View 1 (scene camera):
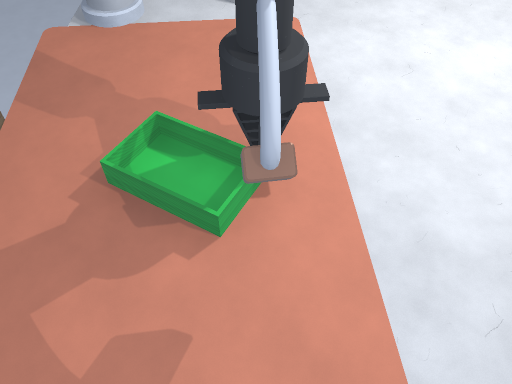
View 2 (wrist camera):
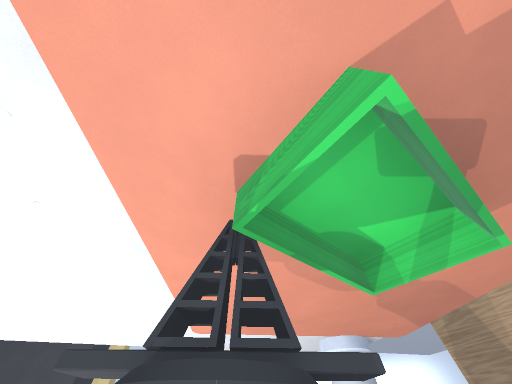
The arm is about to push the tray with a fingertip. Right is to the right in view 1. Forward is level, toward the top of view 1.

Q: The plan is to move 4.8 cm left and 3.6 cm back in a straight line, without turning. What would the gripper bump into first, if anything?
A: The tray
